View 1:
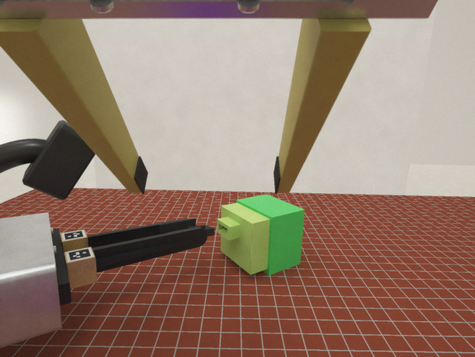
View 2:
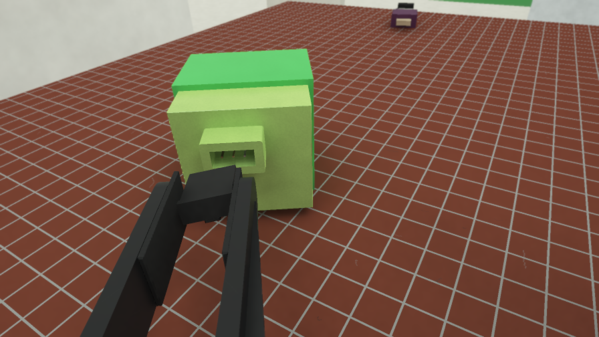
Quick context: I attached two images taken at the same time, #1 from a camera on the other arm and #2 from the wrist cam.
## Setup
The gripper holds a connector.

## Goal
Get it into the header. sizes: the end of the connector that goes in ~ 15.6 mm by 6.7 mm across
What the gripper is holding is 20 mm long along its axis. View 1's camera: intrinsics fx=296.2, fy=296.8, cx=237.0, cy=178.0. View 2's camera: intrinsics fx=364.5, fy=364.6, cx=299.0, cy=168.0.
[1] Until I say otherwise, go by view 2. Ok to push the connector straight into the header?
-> Not yet. Tilt the connector's tail end 9° away from the camera, pivoting on its leading end. Twist it 8° clockwise, as seen from its tail end. Move the connector 5 mm right and 1 mm toward the camera. Then push it straight in.

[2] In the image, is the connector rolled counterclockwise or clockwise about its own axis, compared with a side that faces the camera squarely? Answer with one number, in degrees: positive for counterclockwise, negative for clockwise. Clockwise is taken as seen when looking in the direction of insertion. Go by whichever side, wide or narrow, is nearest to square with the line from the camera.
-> 27

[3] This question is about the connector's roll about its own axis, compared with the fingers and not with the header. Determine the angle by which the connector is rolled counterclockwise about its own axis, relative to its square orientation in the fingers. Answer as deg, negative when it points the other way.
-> 8
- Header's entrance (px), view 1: (222, 229)
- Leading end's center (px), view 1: (209, 230)
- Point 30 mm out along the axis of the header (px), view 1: (194, 236)
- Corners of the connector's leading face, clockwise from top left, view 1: (205, 224), (214, 228), (214, 235), (205, 231)
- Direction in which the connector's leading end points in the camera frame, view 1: [0.79, 0.02, 0.62]
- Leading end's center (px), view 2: (215, 177)
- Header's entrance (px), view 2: (232, 159)
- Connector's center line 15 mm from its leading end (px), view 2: (210, 200)
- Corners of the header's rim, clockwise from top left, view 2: (209, 151), (253, 149), (255, 165), (212, 168)
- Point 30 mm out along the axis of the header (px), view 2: (222, 214)
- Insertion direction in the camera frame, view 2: [-0.05, -0.57, 0.82]
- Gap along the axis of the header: 11 mm
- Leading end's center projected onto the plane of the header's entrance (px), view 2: (219, 159)
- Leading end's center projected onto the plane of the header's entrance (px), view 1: (220, 227)
